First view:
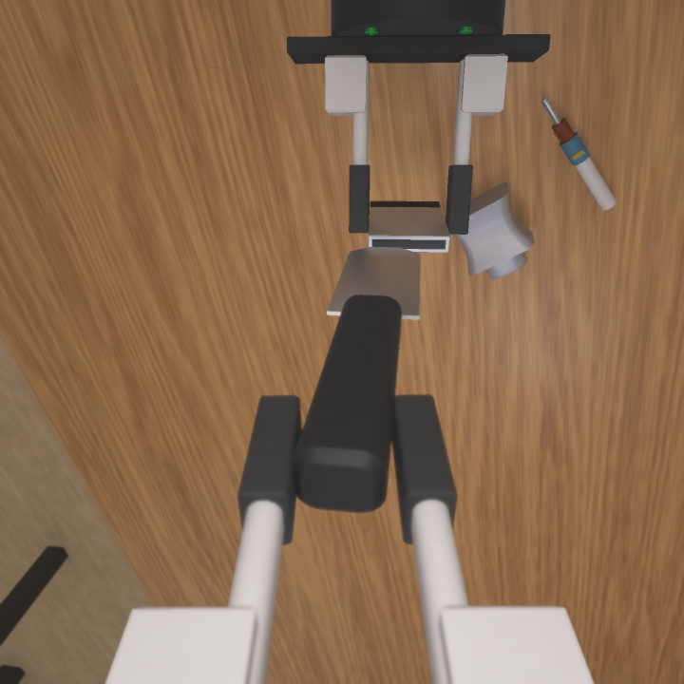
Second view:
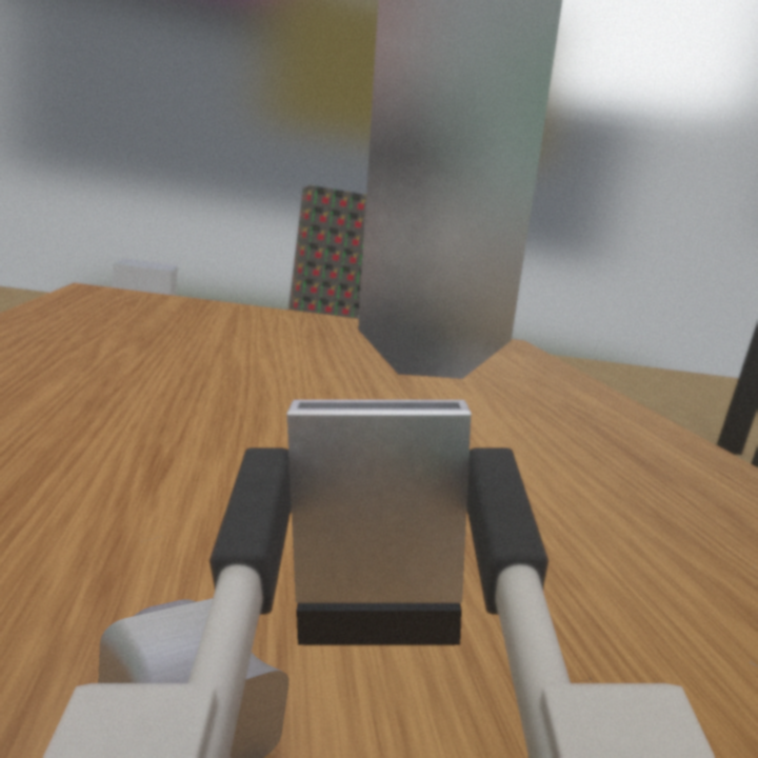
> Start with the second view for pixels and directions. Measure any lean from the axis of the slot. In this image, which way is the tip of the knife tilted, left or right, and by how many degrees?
Left, 4.3 degrees
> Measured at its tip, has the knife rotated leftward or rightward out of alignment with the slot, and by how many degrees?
Leftward, 4.3°
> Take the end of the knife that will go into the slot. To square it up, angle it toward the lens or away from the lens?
Toward the lens
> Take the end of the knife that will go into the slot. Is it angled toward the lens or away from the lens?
Away from the lens
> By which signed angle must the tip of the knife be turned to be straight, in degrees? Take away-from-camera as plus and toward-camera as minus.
-2.9°
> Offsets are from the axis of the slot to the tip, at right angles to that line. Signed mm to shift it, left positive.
9.5 mm
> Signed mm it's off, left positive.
-9.5 mm
